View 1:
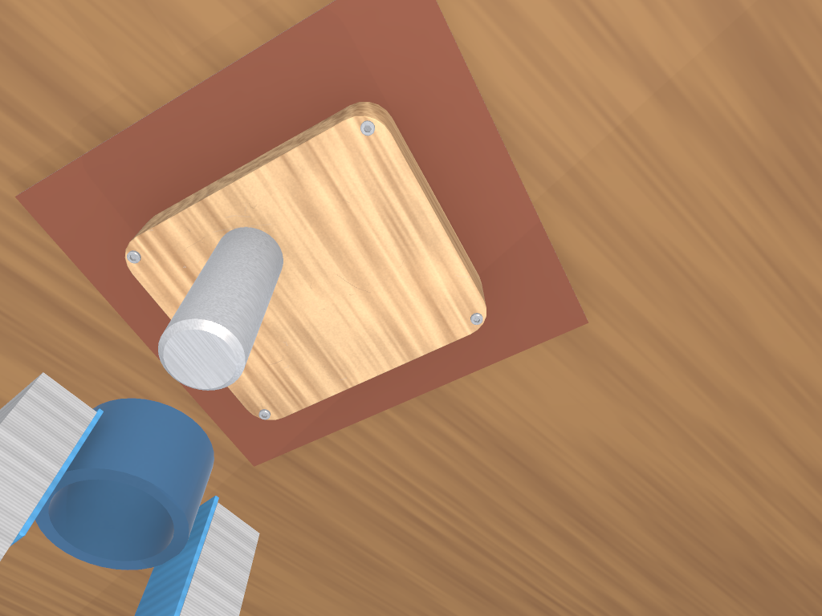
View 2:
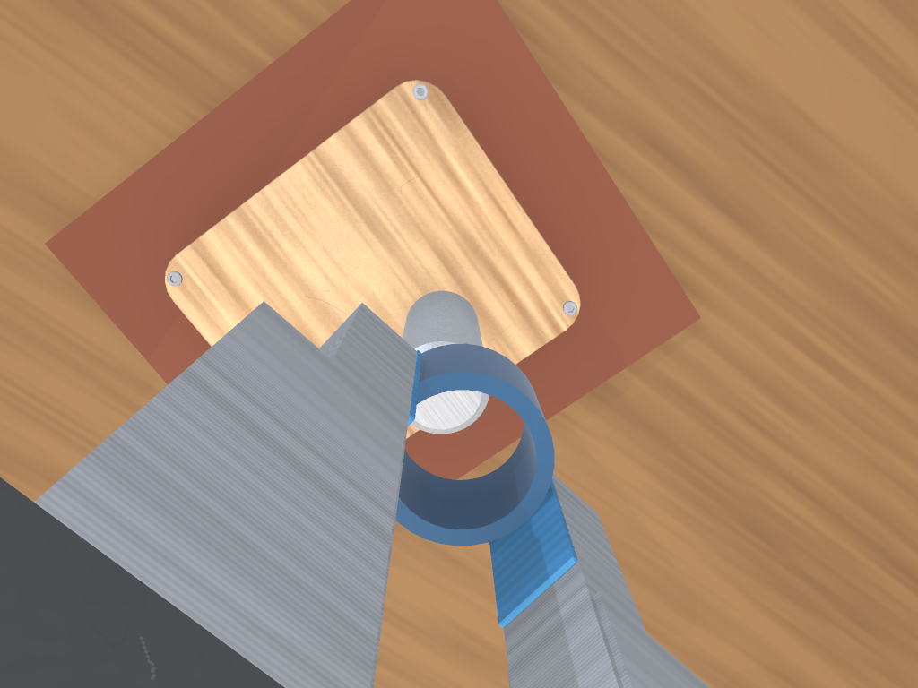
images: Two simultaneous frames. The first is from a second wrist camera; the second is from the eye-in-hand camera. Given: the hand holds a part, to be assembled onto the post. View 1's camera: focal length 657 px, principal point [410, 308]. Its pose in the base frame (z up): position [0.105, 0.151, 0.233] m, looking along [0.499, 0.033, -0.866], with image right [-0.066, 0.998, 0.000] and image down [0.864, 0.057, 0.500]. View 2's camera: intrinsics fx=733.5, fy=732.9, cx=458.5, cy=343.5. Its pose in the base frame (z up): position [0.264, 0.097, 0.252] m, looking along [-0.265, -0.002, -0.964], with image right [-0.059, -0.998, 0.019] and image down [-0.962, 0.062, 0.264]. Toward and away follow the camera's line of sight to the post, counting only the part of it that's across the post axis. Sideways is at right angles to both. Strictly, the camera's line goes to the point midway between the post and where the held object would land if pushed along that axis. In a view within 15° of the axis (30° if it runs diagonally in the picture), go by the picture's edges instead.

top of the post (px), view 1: [199, 360]
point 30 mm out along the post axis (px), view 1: [163, 435]
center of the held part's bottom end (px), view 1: [146, 448]
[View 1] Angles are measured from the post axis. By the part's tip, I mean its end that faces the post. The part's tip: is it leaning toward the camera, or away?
toward
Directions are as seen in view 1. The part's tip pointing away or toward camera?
toward
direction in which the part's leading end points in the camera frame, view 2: [-0.01, -0.22, 0.97]
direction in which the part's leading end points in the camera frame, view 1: [0.00, -0.54, 0.84]
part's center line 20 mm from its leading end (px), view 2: [462, 459]
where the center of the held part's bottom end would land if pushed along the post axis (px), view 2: [457, 373]
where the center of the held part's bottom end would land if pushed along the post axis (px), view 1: [185, 371]
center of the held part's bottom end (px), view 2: [460, 420]
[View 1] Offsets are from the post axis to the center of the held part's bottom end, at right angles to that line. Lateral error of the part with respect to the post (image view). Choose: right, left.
Left
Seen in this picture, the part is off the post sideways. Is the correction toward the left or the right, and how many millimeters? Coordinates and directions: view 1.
Toward the right, 2 mm
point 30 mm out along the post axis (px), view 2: [440, 441]
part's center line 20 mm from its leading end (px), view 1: [113, 519]
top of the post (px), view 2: [441, 391]
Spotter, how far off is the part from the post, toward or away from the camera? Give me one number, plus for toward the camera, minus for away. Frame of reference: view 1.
-6 mm
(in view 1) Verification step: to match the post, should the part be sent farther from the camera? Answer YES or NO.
NO
